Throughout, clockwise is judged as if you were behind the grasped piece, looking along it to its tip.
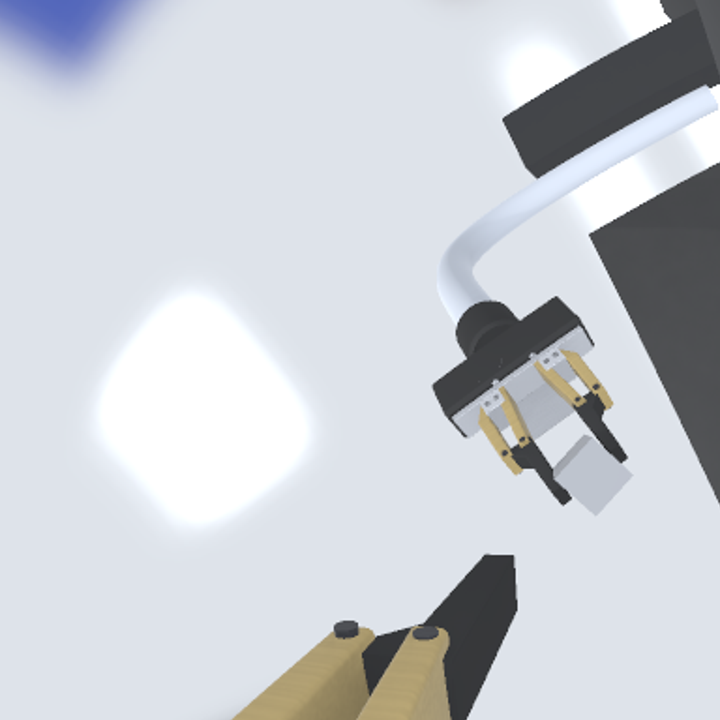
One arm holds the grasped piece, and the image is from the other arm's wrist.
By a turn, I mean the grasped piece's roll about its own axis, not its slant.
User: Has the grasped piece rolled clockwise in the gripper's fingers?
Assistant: Yes
